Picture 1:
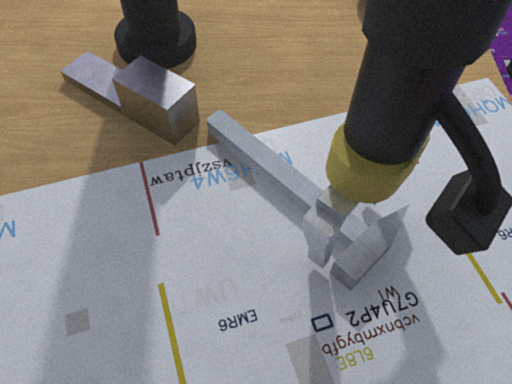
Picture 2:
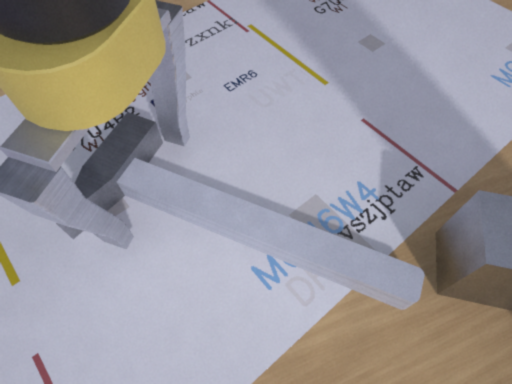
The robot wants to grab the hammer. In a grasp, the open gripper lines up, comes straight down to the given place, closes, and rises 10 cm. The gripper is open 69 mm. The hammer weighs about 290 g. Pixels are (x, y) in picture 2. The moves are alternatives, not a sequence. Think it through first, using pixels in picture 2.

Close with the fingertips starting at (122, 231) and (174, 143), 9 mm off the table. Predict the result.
Way in: clear.
The fingers overlap it by 7 mm from their tips.
Width at the pads: 20 mm
Once gripped, the pads press on it head-on.
Weight: about 290 g
Center of mass: (133, 172), 14 mm horizontally from the middle of where it's gripped
The pads can hold that.
Answer: It's held firmly, and lifts cleanly.

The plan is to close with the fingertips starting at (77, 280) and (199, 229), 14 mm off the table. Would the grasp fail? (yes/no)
Way in: a finger hits the hammer at (207, 211).
Answer: yes

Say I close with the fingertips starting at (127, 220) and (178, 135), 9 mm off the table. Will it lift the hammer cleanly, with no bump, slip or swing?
Way in: clear.
The fingers overlap it by 7 mm from their tips.
Width at the pads: 19 mm
Once gripped, the pads press on it head-on.
Weight: about 290 g
Center of mass: (133, 172), 14 mm horizontally from the middle of where it's gripped
The pads can hold that.
Answer: Yes
